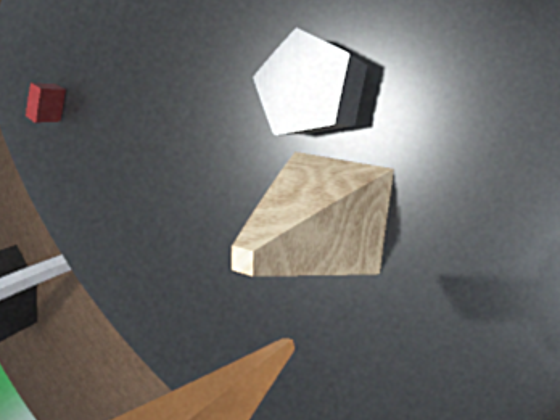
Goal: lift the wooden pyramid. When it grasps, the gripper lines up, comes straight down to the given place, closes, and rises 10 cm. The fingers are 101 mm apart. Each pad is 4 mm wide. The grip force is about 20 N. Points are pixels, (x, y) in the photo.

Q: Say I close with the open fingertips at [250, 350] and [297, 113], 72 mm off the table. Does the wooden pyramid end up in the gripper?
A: Yes
